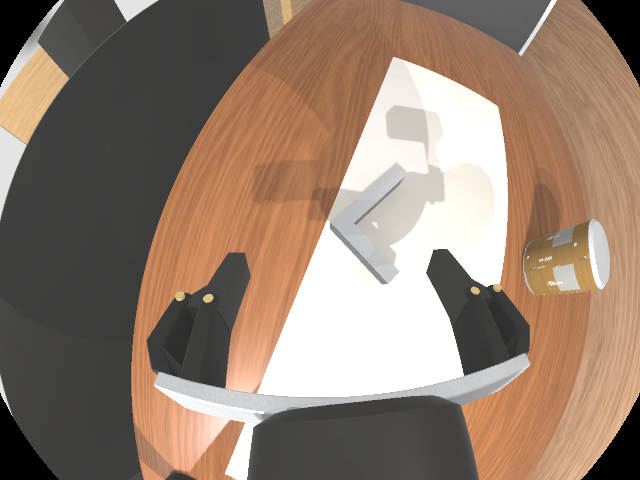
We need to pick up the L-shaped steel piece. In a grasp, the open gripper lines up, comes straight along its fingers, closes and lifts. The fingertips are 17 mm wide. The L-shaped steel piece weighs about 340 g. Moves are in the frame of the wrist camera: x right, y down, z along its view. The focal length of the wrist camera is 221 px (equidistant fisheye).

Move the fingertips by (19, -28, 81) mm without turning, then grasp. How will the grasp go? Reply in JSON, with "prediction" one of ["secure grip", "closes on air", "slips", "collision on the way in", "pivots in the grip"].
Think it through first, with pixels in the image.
Open fingertips: (297, 224) and (407, 224)
Their height above the table: 11 mm
Way in: clear.
The fingers overlap it by 22 mm from their tips.
Width at the pads: 37 mm
Once gripped, the pads press on it about 25° from head-on.
Weight: about 340 g
Center of mass: (369, 221)
The pads can hold that.
Answer: {"prediction": "secure grip"}

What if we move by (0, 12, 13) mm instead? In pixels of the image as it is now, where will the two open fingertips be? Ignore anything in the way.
(255, 282) and (419, 279)

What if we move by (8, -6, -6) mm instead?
(257, 255) and (446, 252)
